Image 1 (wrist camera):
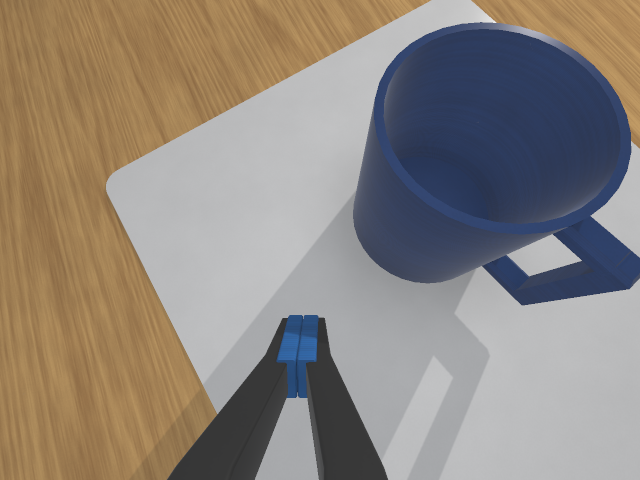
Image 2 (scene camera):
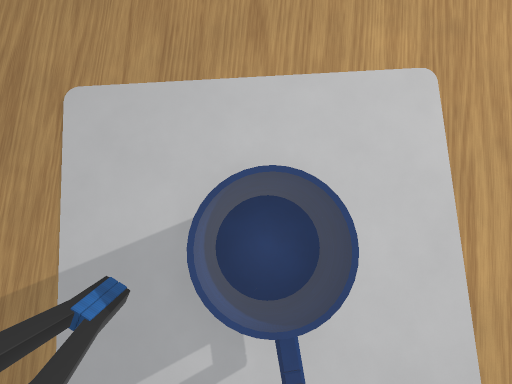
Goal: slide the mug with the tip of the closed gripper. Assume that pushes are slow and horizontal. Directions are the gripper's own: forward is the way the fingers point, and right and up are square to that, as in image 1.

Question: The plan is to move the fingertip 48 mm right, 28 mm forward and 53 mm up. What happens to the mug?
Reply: It slides, and turns clockwise by about 10° (seen from above).

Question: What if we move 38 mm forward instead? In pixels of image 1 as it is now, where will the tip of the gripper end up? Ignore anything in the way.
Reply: (308, 298)

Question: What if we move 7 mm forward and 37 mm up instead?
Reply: (302, 242)

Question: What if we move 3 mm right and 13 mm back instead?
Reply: (309, 345)

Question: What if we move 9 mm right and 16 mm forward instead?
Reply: (324, 314)
